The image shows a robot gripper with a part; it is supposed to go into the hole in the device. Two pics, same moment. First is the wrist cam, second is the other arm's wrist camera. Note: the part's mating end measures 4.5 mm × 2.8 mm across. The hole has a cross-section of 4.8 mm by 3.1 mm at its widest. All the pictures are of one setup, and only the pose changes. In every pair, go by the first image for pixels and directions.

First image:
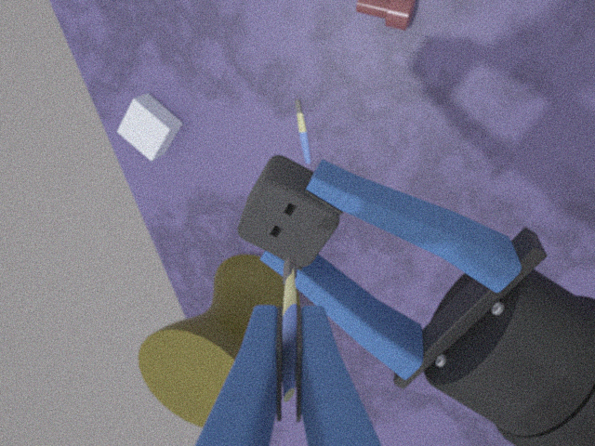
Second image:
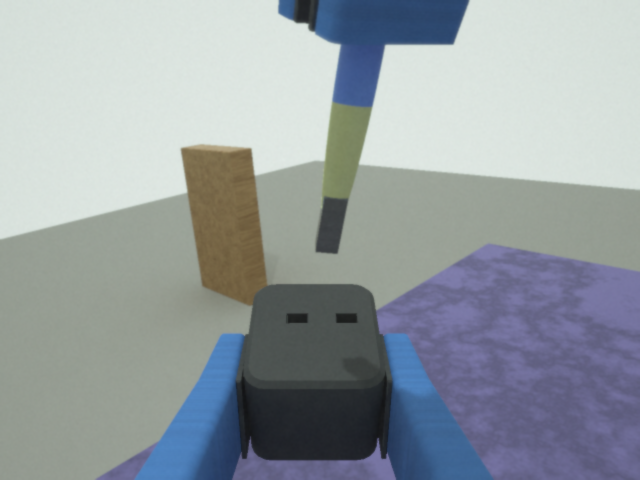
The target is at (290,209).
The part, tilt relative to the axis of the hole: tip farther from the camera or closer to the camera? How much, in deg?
farther, 6.8 degrees
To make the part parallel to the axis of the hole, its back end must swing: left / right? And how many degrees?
left, 3.5 degrees
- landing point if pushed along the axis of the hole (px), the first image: (294,225)
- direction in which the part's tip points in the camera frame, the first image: [0.00, -0.42, 0.91]

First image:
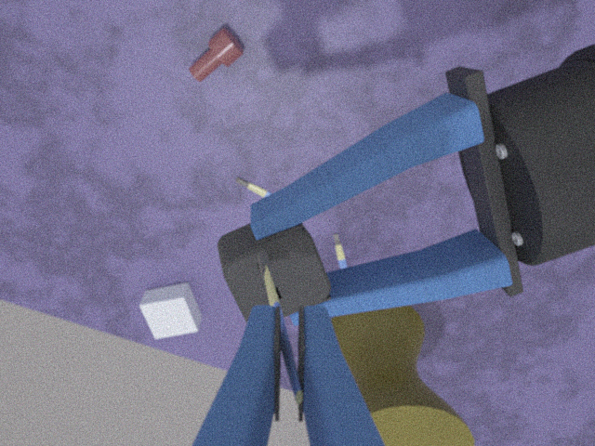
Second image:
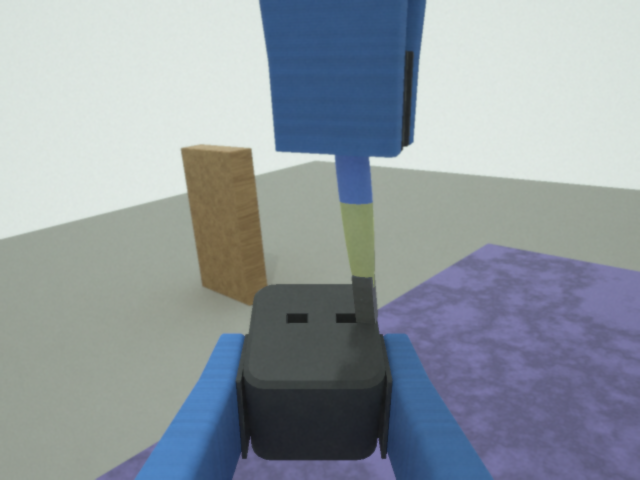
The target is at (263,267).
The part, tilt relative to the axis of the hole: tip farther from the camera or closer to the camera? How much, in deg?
closer, 7.4 degrees
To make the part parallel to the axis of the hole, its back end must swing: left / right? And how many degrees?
right, 4.4 degrees
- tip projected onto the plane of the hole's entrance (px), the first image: (261,255)
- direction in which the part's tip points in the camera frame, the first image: [-0.19, -0.46, 0.86]
